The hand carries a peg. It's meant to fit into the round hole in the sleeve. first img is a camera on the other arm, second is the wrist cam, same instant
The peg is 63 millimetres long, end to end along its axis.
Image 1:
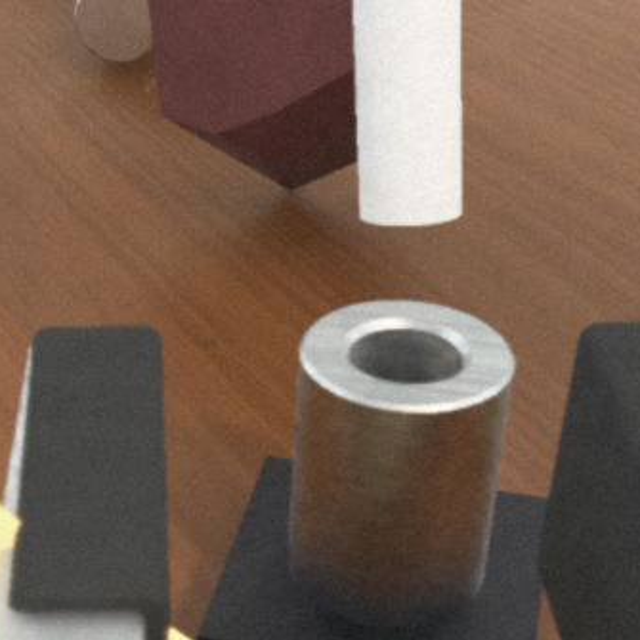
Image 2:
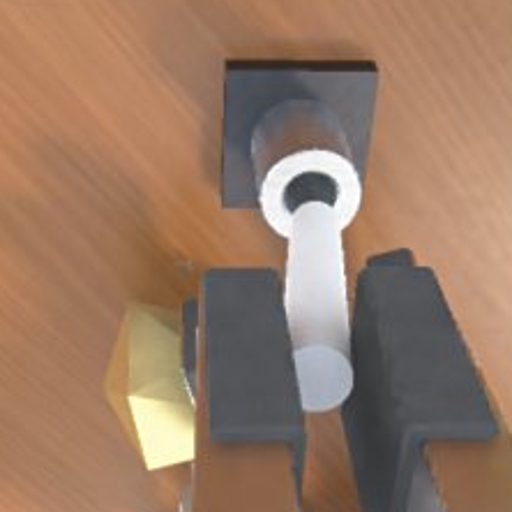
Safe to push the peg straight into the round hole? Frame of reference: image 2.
No. Tilt the peg's tail end 3.7° right and 14.0° away from the camera, pivoting on its tip. Shift the peg 1.5 mm away from the camera. Then push it straight in.
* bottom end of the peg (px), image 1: (410, 214)
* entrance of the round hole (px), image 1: (406, 350)
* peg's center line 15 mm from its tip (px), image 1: (407, 37)
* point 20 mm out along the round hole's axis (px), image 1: (427, 144)
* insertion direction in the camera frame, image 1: [-0.01, 0.82, 0.58]
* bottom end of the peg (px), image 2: (314, 225)
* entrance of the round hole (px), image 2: (311, 198)
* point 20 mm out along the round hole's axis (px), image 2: (324, 252)
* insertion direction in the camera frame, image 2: [-0.03, -0.61, 0.79]
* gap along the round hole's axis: 12.8 mm
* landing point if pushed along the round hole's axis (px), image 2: (306, 192)
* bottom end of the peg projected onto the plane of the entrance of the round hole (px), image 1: (398, 341)
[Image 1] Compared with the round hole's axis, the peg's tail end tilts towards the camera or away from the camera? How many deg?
away, 13.0°
